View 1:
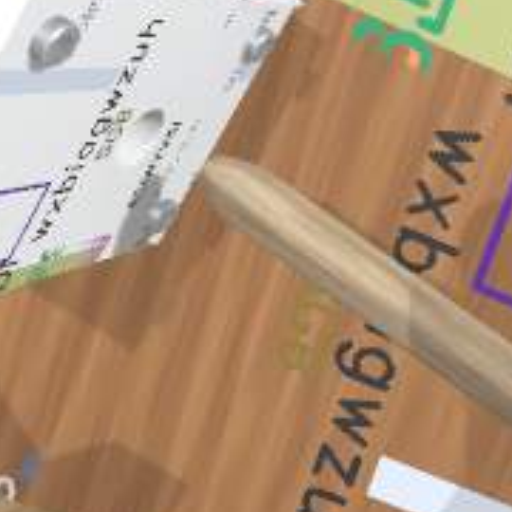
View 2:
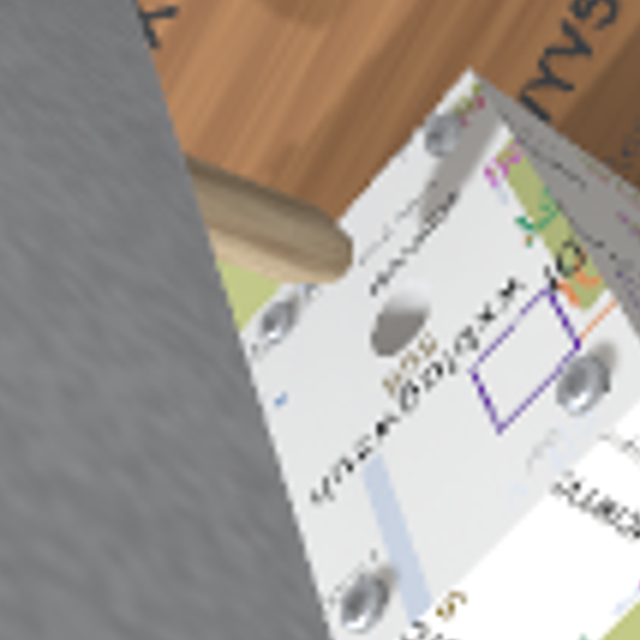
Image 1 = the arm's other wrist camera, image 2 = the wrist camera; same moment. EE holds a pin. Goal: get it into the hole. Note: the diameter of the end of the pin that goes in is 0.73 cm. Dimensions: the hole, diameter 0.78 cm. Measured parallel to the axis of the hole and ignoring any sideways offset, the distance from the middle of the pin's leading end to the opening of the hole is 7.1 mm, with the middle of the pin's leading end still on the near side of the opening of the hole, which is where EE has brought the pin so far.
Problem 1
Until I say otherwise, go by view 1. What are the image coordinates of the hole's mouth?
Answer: x=139, y=138
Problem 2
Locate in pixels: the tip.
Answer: x=215, y=173
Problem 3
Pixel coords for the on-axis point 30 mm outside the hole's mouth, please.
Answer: x=380, y=293
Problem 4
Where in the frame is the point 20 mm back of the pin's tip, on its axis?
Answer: x=349, y=269
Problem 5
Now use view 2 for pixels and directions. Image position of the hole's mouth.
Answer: x=401, y=318
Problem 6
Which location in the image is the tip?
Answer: x=334, y=257
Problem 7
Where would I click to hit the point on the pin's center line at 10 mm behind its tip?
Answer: x=256, y=228
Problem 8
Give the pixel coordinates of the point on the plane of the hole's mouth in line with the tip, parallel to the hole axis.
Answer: x=391, y=294
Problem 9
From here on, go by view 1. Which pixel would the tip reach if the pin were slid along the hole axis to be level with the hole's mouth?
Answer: x=158, y=136
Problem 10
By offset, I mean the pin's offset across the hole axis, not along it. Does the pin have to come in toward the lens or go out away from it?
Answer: in
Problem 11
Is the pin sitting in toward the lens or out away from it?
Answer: out
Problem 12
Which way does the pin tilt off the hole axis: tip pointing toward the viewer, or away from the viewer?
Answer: Away
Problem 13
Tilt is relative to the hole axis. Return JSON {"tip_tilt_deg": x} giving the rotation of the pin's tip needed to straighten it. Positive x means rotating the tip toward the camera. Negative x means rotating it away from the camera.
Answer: {"tip_tilt_deg": 17}
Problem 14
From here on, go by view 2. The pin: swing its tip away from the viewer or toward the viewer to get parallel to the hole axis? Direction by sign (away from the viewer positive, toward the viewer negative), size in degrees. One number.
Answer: -15
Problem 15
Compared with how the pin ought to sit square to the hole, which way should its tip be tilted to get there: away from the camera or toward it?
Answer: Toward it
